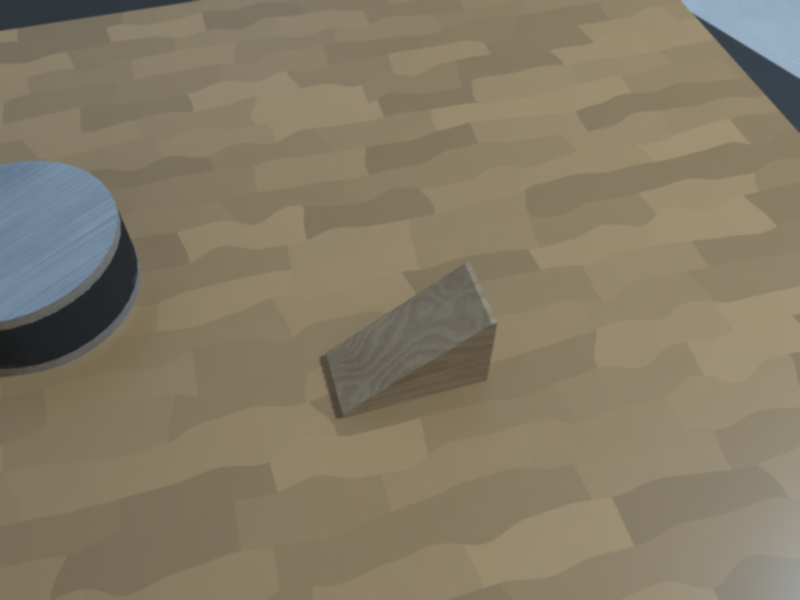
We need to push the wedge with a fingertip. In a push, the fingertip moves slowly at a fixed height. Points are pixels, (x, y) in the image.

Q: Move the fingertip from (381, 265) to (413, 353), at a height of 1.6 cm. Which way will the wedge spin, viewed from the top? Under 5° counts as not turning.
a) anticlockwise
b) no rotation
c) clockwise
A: a
